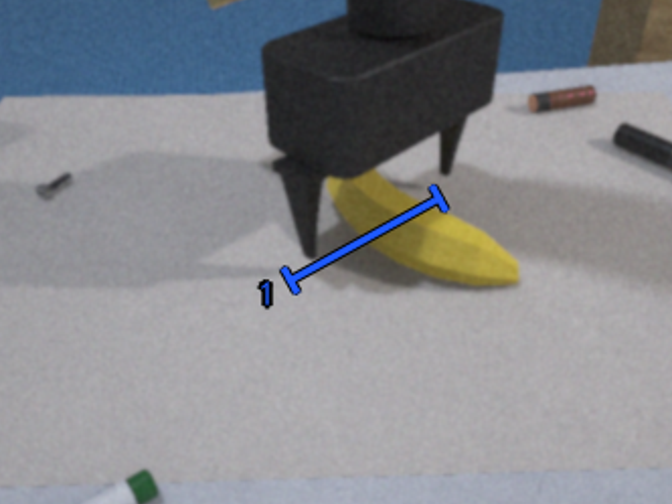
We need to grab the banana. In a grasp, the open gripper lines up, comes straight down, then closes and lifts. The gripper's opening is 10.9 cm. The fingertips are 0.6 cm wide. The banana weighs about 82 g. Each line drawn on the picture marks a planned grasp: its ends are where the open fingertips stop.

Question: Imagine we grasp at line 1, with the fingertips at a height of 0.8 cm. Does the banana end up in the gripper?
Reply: Yes.
